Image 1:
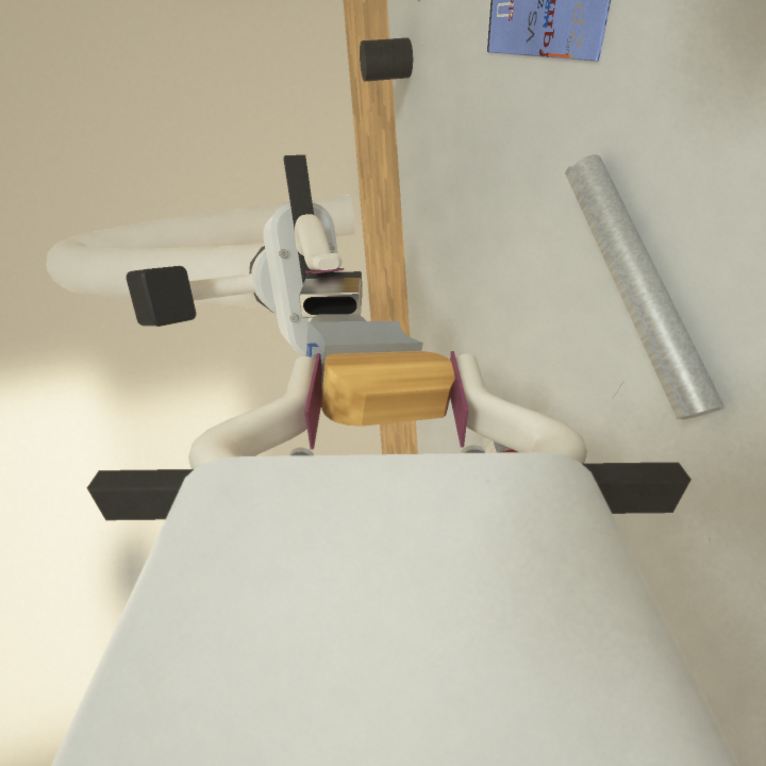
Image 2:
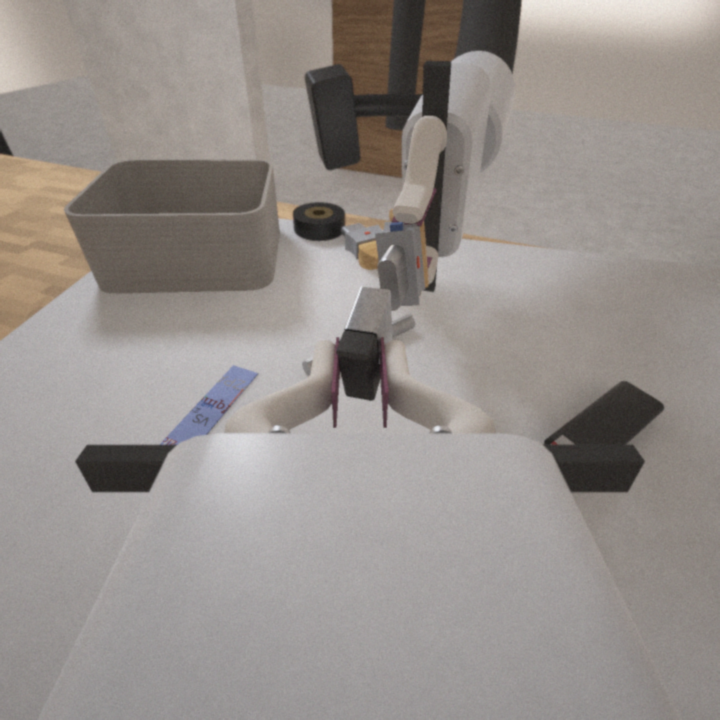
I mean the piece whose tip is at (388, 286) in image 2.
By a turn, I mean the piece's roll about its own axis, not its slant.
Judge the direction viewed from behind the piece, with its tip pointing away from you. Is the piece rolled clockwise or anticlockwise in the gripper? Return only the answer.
clockwise
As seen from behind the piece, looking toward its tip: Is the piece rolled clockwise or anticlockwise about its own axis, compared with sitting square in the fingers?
clockwise
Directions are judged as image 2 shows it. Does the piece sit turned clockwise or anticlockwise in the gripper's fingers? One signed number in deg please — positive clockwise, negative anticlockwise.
-10
